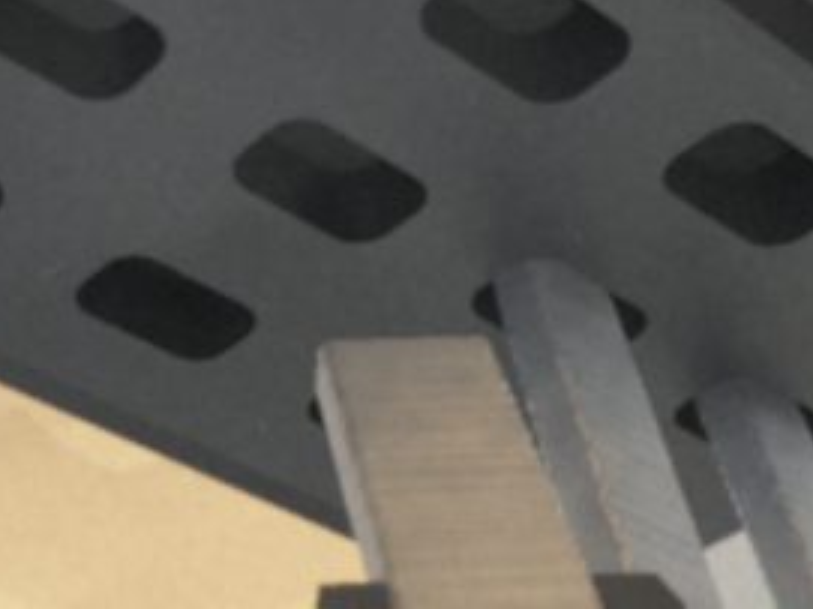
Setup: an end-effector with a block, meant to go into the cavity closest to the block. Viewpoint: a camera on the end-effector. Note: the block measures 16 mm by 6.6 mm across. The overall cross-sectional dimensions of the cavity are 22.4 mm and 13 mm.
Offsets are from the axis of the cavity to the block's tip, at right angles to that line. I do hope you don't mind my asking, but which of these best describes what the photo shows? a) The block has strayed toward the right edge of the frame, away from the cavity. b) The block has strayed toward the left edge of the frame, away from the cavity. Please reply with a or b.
a
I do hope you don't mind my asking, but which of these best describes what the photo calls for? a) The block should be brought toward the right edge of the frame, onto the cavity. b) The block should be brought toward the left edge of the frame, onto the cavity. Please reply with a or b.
b
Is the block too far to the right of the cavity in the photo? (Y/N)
Y
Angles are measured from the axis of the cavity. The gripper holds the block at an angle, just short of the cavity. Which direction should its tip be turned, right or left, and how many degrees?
Right, 5 degrees
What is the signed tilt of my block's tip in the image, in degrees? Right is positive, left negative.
-5°
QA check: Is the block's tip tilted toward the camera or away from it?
The tip is tilted 12° away from the camera.
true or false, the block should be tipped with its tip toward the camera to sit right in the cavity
true
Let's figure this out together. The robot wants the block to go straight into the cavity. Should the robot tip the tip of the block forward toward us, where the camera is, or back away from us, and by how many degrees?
Forward toward us, 12 degrees.
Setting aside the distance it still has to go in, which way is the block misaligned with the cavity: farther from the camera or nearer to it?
Nearer
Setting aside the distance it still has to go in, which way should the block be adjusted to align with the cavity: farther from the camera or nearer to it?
Farther
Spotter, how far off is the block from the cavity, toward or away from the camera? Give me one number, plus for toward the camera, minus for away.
+4.1 mm
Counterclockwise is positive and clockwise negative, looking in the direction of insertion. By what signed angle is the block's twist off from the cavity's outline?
+38°
